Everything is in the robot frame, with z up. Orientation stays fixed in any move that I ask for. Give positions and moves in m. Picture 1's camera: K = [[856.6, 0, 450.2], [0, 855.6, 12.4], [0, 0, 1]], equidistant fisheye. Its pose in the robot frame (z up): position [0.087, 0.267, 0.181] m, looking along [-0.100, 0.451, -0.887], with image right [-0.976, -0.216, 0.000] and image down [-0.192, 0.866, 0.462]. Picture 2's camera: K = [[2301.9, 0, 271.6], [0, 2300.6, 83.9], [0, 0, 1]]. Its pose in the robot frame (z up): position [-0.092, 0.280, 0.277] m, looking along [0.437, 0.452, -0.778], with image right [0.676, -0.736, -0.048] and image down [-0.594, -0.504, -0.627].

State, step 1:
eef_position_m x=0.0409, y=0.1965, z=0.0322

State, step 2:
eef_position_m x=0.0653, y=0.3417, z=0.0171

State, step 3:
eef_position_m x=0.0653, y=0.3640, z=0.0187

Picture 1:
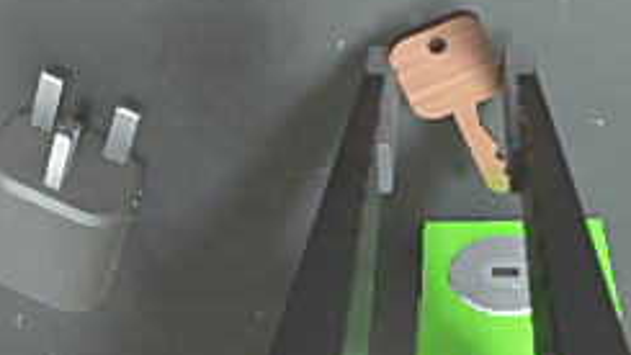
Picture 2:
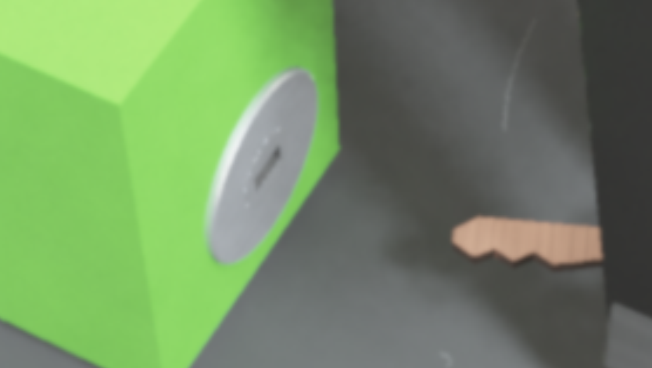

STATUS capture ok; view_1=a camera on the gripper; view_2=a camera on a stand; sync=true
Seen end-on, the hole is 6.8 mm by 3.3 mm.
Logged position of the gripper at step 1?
x=0.0409, y=0.1965, z=0.0322

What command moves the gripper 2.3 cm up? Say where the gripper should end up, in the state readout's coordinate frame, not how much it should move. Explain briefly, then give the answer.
Now at x=0.0653, y=0.3640, z=0.0187
Move by x=0.0000, y=0.0000, z=0.0230
x: 0.0653 + 0.0000 = 0.0653
y: 0.3640 + 0.0000 = 0.3640
z: 0.0187 + 0.0230 = 0.0417
Answer: x=0.0653, y=0.3640, z=0.0417

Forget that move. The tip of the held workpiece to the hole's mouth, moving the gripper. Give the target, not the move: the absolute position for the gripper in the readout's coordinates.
x=0.0579, y=0.3911, z=0.0186
